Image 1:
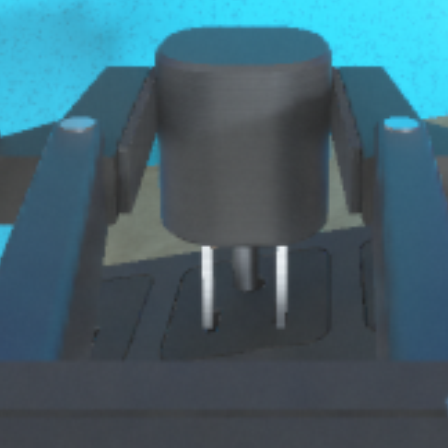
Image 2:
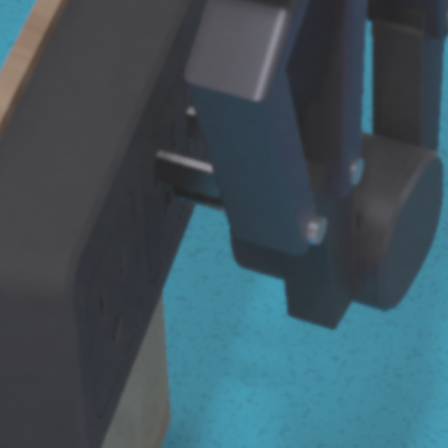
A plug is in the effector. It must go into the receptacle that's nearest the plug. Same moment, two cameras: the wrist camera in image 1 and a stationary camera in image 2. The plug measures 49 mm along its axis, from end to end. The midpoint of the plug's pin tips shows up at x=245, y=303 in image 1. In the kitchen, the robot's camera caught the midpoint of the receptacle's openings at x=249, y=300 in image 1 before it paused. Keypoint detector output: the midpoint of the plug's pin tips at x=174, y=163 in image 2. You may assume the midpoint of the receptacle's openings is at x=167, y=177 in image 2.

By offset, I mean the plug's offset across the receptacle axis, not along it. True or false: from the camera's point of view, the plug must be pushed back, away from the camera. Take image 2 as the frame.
True

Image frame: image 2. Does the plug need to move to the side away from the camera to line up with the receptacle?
Yes

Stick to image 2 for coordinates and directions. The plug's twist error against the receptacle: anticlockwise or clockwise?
The twist error is anticlockwise.

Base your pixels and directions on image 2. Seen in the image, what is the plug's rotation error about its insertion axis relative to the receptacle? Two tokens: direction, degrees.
anticlockwise 4

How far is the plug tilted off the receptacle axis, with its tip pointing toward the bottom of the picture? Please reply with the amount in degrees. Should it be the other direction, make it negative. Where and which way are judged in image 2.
-8

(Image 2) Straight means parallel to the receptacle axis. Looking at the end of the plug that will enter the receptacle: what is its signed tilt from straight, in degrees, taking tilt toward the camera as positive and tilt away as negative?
-9°

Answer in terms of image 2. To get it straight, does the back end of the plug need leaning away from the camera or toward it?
Away from the camera

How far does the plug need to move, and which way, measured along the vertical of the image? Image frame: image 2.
3 mm toward the bottom
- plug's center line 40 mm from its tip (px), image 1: x=244, y=96
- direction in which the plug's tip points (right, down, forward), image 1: [0.00, 0.96, 0.29]
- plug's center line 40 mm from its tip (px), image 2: x=368, y=219
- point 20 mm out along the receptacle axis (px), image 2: x=268, y=191
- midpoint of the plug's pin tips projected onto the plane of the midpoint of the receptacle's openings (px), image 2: x=166, y=162
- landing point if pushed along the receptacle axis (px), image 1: x=247, y=311
